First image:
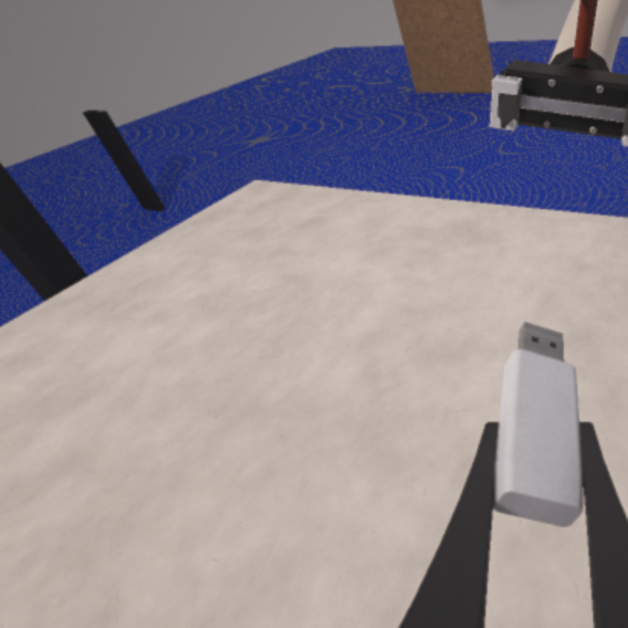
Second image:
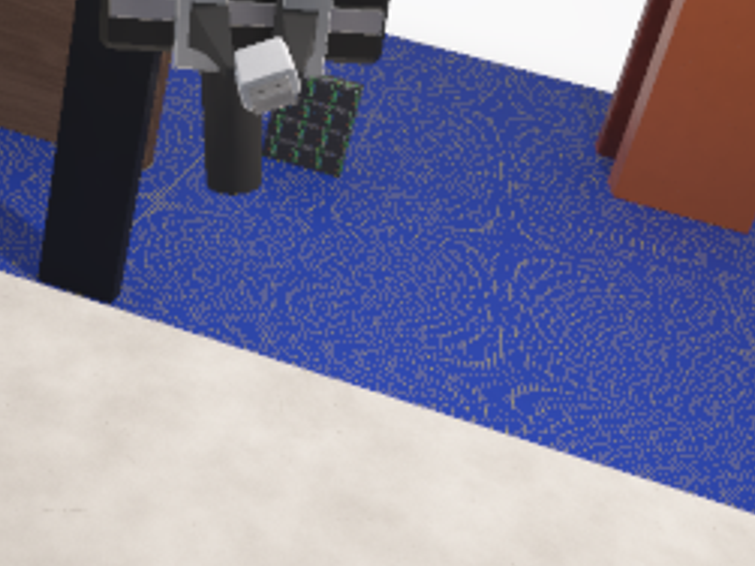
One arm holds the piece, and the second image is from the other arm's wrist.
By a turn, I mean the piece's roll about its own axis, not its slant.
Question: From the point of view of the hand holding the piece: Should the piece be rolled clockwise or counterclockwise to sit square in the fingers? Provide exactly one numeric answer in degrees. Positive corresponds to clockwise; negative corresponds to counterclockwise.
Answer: -23

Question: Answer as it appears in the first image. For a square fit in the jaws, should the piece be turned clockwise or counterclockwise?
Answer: counterclockwise

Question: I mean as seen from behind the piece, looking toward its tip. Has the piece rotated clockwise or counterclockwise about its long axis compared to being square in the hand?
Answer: clockwise

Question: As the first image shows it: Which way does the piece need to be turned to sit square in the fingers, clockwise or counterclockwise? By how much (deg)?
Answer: counterclockwise, 23°

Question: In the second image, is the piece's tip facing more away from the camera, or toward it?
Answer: toward
